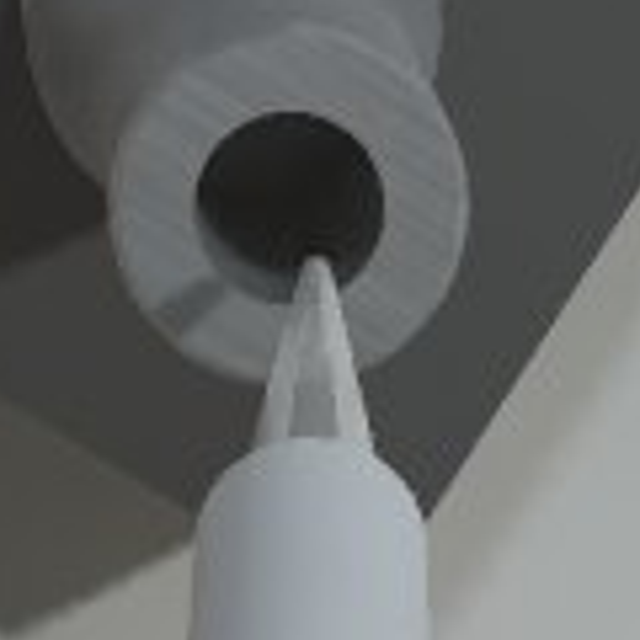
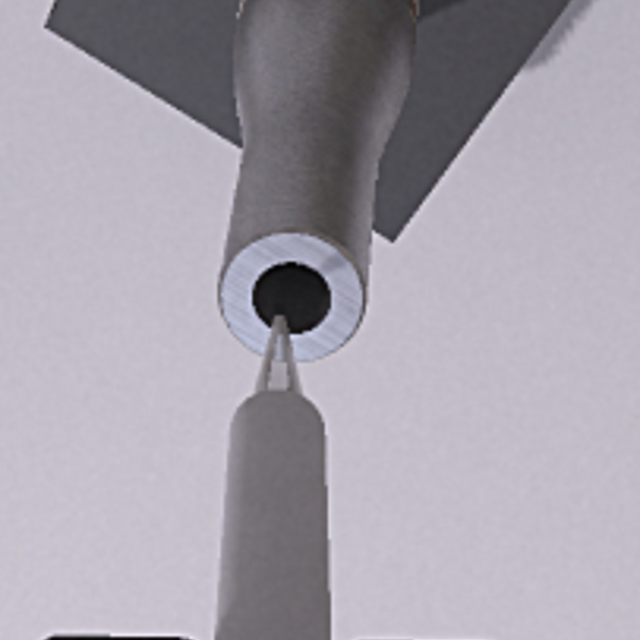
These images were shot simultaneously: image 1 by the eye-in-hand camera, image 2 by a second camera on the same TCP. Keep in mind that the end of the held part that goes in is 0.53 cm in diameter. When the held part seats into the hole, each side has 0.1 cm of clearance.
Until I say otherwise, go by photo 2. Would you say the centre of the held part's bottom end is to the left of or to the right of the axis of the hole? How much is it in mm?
0.8 mm left
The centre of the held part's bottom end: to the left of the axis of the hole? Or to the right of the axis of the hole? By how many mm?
0.8 mm left
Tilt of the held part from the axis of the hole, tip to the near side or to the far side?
far side
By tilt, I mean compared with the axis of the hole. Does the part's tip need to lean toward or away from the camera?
It needs to lean toward the camera.
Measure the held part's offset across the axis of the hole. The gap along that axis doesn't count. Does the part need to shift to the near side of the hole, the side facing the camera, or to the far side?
far
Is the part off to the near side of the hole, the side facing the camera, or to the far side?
near
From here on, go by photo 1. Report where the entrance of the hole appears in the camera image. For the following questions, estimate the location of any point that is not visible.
(289, 209)
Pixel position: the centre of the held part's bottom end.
(316, 271)
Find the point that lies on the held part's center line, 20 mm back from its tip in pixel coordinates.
(311, 471)
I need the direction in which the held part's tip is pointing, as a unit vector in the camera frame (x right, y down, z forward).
[0.01, -0.51, 0.86]
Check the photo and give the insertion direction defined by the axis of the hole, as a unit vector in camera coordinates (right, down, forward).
[-0.04, -0.36, 0.93]
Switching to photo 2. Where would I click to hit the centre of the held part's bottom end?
(279, 320)
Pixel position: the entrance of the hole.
(291, 298)
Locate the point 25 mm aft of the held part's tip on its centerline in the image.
(277, 426)
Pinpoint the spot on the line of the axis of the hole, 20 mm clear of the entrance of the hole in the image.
(276, 412)
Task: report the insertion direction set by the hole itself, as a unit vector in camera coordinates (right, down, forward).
[0.07, -0.64, 0.77]
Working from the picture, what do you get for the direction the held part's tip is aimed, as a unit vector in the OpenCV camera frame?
[0.01, -0.51, 0.86]
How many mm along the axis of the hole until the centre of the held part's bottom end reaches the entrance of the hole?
6.4 mm
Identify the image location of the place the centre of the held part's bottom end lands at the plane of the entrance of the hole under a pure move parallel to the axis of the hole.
(284, 286)
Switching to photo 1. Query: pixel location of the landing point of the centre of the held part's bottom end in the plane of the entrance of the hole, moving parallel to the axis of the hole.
(307, 242)
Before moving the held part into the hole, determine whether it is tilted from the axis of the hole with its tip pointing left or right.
right
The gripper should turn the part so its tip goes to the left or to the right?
So the tip goes to the left.
